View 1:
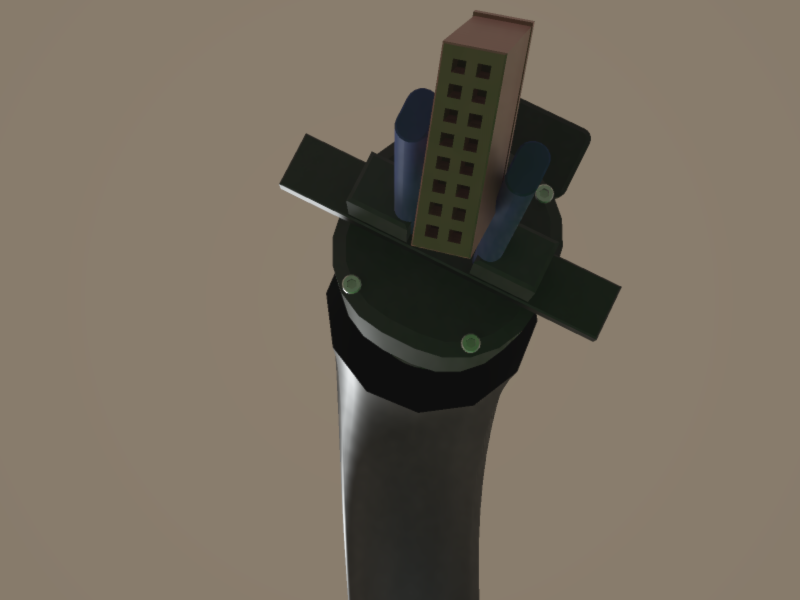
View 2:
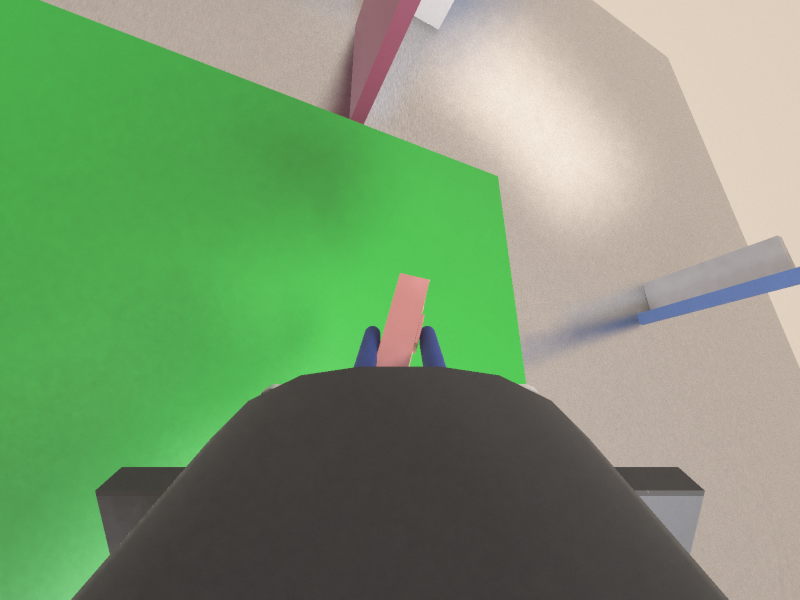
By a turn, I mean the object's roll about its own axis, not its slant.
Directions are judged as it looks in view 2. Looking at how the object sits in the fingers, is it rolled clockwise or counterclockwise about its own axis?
Clockwise

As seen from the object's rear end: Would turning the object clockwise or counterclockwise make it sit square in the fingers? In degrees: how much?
Counterclockwise, 14°

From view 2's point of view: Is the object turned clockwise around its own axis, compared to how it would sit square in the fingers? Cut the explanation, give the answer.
Yes

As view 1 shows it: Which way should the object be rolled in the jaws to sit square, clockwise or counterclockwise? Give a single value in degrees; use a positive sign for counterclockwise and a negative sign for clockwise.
-14
